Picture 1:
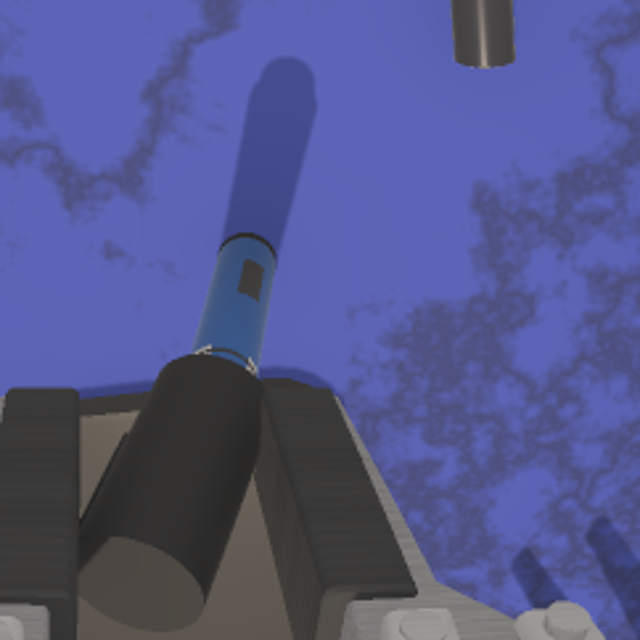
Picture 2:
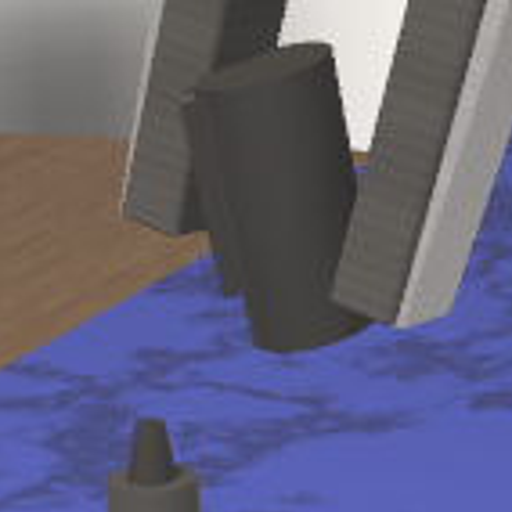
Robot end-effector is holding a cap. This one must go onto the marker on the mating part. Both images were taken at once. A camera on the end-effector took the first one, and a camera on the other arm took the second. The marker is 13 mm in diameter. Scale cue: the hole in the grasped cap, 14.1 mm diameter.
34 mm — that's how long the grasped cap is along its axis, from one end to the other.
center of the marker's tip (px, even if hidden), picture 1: x=181, y=548
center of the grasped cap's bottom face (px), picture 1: x=213, y=401
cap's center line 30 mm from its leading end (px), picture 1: x=145, y=559
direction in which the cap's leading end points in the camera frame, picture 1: [0.35, -0.63, 0.69]
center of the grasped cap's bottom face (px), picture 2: x=315, y=327
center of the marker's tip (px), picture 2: x=149, y=423
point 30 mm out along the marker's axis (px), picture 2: x=141, y=178
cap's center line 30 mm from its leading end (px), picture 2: x=270, y=100
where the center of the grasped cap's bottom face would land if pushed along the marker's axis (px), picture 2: x=315, y=358
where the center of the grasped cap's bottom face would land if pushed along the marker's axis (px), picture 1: x=217, y=385
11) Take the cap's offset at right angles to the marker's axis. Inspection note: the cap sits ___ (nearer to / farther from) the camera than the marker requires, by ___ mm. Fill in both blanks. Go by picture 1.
Nearer to, 33 mm
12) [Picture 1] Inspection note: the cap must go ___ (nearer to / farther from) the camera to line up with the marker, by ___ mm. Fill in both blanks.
Farther from, 33 mm
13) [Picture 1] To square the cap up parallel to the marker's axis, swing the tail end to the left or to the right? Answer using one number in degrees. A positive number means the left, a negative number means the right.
-7
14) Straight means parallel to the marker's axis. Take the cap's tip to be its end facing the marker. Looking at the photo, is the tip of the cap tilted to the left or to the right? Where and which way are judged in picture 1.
To the right.
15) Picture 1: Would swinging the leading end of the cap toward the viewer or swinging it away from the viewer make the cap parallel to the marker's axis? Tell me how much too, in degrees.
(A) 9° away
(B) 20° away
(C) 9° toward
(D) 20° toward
A
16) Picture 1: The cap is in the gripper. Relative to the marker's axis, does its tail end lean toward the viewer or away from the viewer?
away
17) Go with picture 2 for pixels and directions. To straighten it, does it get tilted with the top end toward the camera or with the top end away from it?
Top away
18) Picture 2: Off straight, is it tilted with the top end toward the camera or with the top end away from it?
Top toward
